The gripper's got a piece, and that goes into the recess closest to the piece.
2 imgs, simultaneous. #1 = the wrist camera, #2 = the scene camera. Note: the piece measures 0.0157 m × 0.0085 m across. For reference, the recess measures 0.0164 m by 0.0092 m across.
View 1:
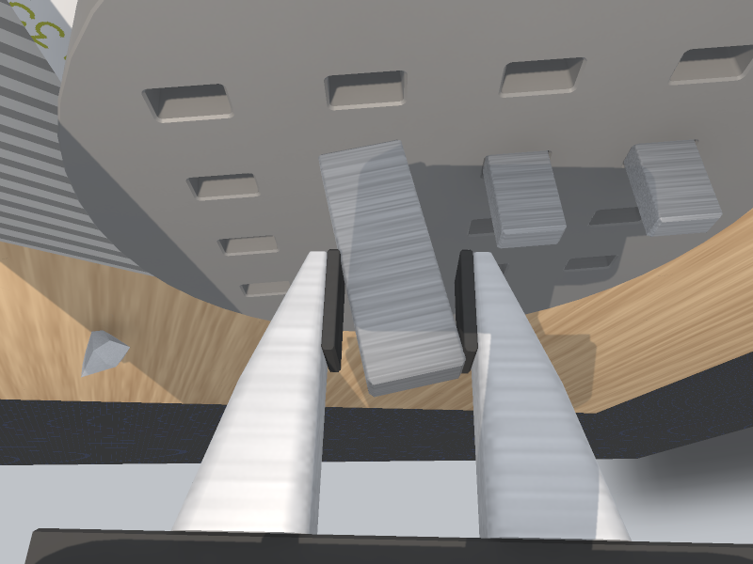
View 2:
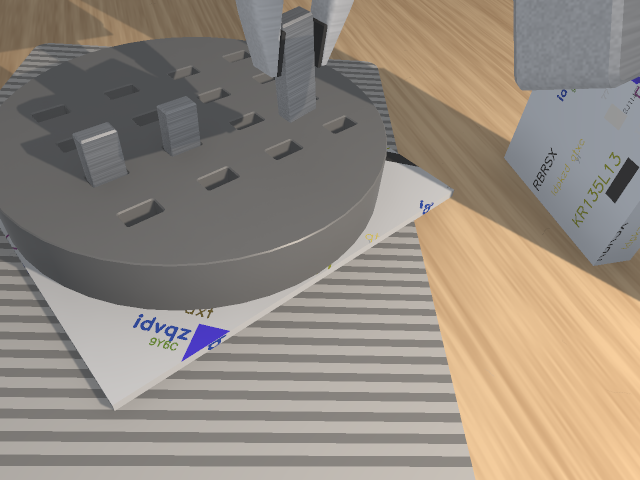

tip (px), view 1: (360, 158)
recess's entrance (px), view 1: (366, 91)
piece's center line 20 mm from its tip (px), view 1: (382, 247)
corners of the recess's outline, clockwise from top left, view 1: (326, 78), (404, 72), (403, 103), (330, 108)
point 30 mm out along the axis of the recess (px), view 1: (377, 207)
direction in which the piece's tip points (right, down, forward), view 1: [-0.21, -0.88, 0.43]
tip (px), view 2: (297, 112)
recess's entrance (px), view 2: (284, 149)
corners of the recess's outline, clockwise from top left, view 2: (264, 150), (291, 139), (302, 147), (276, 159)
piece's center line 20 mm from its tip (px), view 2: (295, 73)
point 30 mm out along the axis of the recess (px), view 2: (285, 93)
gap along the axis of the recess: 22.2 mm
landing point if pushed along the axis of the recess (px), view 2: (295, 152)
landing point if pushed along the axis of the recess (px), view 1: (353, 72)
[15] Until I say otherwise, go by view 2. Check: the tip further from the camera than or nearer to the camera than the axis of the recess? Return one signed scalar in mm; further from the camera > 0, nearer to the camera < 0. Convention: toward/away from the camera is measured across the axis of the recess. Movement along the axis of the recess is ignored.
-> -2.6
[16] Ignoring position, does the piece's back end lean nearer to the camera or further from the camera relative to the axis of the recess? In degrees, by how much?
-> 5.1 degrees nearer
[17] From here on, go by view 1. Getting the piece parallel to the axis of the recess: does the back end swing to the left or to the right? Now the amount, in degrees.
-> 7.8 degrees left
